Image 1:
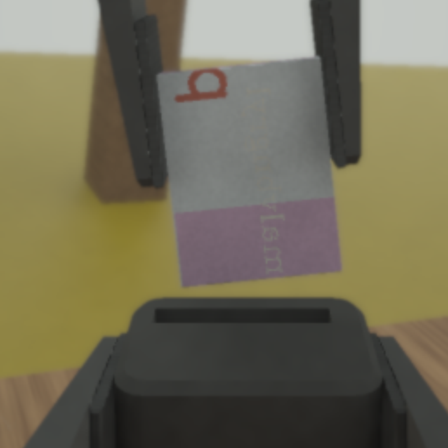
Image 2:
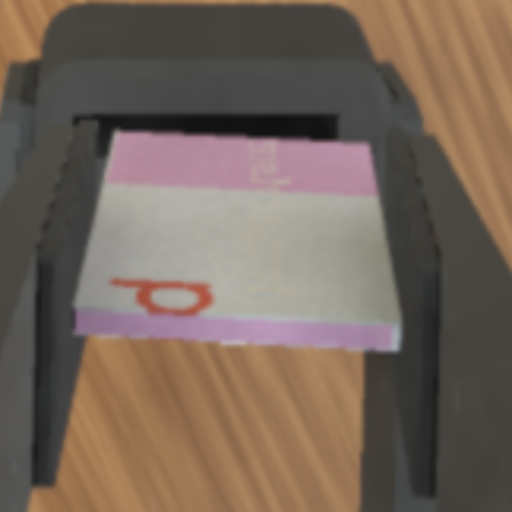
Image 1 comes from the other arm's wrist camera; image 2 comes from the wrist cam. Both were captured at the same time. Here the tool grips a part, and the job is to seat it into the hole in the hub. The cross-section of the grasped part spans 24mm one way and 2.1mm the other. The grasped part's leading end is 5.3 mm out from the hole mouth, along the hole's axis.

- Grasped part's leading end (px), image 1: (261, 277)
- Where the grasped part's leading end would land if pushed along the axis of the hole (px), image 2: (236, 122)
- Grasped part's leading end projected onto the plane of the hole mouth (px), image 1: (261, 311)
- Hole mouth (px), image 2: (206, 135)
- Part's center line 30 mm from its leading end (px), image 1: (239, 78)
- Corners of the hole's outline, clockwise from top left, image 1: (155, 308), (329, 308), (332, 323), (151, 323)
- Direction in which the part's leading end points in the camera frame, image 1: [0.11, 0.99, 0.05]
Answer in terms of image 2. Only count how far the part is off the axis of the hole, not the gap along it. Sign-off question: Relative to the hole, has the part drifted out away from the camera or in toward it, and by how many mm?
In toward the camera, 0.7 mm
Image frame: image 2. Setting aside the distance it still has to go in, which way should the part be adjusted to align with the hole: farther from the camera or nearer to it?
Farther
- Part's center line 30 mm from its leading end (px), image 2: (237, 315)
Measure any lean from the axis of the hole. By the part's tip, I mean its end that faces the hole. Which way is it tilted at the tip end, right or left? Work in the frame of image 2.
right
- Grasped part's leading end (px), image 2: (241, 148)
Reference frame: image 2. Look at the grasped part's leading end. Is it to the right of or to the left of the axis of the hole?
Right
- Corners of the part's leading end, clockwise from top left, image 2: (115, 130), (368, 143), (367, 165), (114, 152)
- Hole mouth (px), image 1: (242, 315)
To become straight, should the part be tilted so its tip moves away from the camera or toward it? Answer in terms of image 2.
It should be tilted so its tip moves toward the camera.
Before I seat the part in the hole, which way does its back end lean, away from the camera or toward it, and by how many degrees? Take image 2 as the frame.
Toward the camera, by 5 degrees.
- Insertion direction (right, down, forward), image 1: [0.00, 0.99, 0.12]
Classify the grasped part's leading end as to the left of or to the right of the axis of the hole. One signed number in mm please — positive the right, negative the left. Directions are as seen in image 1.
+2.9
